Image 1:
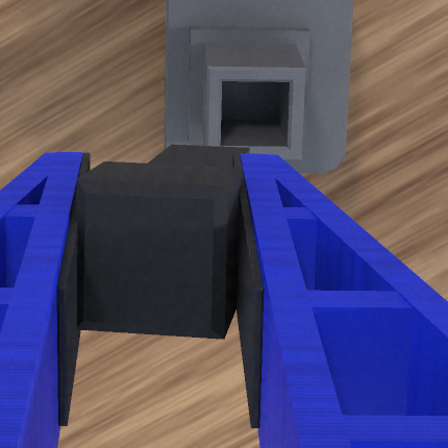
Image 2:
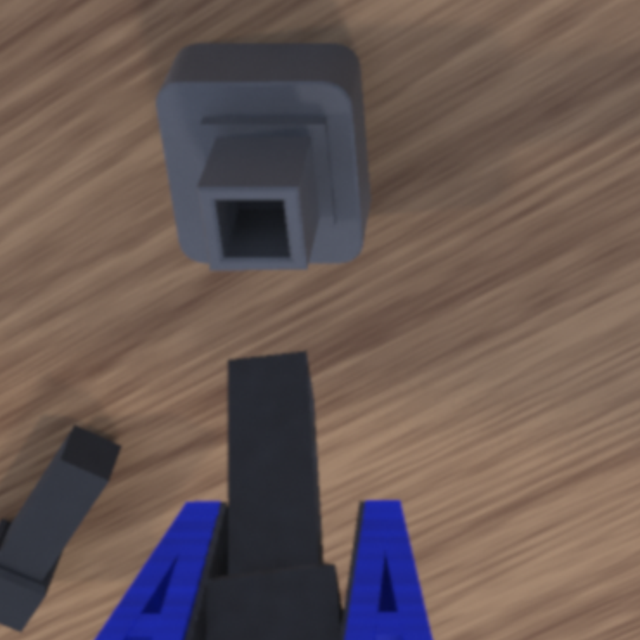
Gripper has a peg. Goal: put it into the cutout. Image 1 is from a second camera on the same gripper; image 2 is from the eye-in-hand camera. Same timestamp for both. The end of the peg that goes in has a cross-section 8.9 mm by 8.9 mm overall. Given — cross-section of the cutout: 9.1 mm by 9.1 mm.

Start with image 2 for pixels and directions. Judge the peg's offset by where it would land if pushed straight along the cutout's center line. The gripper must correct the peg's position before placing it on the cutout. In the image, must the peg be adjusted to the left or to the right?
To the left
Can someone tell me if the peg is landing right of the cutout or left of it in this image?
It's landing right of it.
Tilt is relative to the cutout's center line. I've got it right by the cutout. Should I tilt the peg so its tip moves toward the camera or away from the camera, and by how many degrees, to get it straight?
Tip away from the camera, 8°
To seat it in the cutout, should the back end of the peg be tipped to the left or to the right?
left
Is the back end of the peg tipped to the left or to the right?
right
